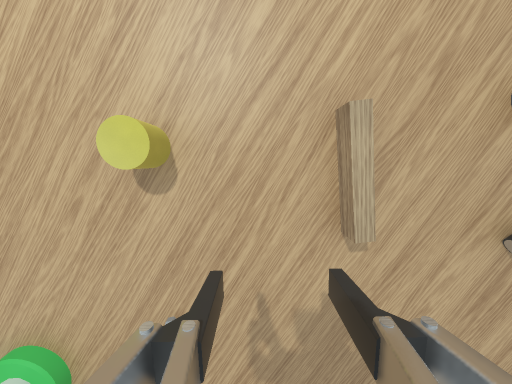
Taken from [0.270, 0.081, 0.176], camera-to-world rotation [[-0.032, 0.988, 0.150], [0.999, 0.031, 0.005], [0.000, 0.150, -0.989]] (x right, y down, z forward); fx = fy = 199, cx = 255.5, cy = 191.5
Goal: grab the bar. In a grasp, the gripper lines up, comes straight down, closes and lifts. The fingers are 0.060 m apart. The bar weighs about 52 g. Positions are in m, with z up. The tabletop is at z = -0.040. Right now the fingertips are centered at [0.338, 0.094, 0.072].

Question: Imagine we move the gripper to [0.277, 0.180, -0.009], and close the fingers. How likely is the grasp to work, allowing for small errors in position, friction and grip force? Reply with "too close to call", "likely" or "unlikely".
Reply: too close to call

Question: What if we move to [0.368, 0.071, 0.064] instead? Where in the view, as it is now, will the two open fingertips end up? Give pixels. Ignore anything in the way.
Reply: [188, 319] and [282, 317]

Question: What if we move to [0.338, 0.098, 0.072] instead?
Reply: [230, 284] and [335, 282]

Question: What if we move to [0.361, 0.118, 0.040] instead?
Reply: [261, 288] and [341, 286]
